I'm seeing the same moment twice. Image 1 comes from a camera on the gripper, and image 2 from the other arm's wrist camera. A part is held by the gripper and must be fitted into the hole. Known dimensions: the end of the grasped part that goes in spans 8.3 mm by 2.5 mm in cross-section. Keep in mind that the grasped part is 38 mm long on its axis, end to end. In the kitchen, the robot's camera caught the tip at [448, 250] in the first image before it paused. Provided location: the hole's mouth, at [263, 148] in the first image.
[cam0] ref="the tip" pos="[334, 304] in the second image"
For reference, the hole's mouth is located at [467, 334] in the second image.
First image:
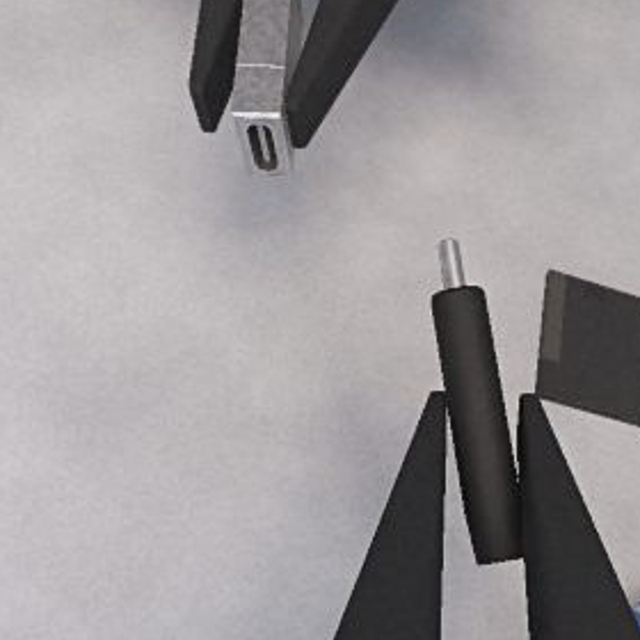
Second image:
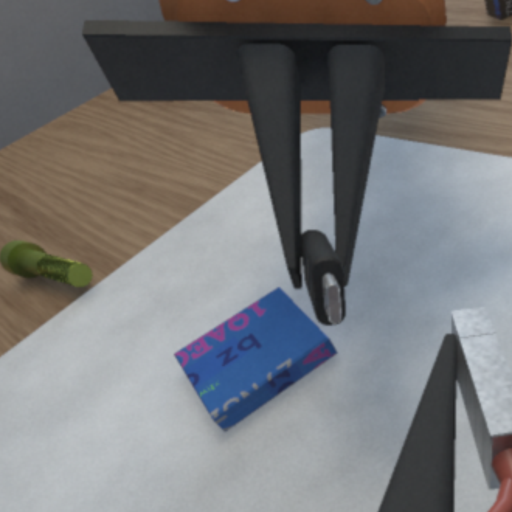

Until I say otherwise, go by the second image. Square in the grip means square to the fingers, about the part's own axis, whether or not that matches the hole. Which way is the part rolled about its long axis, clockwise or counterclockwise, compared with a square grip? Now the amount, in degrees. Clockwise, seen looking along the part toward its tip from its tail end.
1 degree counterclockwise

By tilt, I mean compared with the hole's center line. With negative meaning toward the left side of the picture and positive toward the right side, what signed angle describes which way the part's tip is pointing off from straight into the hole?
+9°

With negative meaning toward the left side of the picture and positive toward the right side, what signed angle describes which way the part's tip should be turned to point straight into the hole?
-9°

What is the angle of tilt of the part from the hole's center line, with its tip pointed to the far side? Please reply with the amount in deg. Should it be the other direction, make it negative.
-13

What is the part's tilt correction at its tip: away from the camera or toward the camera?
The tip needs 13° away from the camera.

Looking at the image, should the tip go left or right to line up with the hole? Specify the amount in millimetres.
23.5 mm right

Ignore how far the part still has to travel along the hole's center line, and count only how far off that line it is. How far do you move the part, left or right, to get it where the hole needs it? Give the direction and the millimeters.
23.5 mm right

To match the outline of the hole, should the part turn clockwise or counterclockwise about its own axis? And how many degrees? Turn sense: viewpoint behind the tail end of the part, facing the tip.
5 degrees clockwise
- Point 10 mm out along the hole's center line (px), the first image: [257, 211]
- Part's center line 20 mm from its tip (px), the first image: [475, 409]
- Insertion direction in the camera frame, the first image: [-0.03, -0.90, 0.43]
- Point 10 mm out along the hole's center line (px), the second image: [457, 303]
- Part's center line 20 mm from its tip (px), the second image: [322, 274]
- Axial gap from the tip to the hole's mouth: 15.3 mm
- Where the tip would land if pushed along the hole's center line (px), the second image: [336, 352]
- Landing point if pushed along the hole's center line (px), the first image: [445, 153]
